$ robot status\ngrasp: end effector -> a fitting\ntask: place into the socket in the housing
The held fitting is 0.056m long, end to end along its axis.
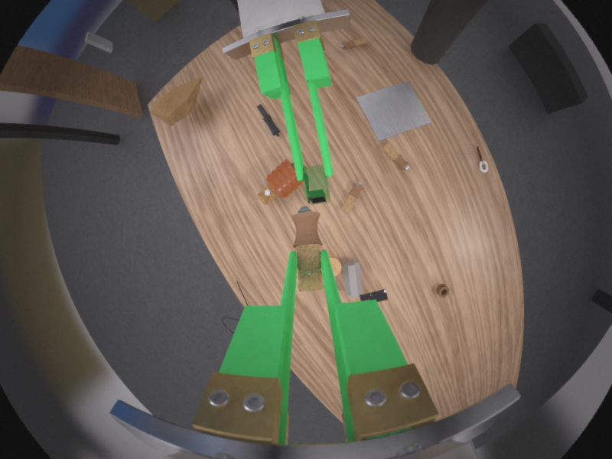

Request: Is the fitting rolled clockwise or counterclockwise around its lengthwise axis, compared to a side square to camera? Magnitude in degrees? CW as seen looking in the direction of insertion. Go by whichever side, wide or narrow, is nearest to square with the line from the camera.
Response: Unclear from this view: somewhere between 7° clockwise and 32° counterclockwise. I'd look again from closer, or from another side.
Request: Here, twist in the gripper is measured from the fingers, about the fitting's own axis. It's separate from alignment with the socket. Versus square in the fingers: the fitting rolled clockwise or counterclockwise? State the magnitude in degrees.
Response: Unclear from this view: probably between 5° counterclockwise and 43° counterclockwise. A closer look or another angle would help.
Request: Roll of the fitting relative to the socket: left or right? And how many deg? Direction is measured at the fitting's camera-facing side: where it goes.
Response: Hard to tell from this view: probably between 5° left and 33° right. A closer look or another angle would help.
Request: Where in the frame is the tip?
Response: [305, 207]
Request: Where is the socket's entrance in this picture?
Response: [318, 200]
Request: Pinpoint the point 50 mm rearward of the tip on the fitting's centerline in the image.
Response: [310, 281]
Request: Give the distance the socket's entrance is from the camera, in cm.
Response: 15.1 cm
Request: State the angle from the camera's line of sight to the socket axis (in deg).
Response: 69°
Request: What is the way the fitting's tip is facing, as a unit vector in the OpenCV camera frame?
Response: [-0.06, -0.96, 0.26]
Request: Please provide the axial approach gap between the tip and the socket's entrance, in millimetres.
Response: 5.6 mm
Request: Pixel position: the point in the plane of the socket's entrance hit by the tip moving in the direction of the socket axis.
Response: [304, 199]
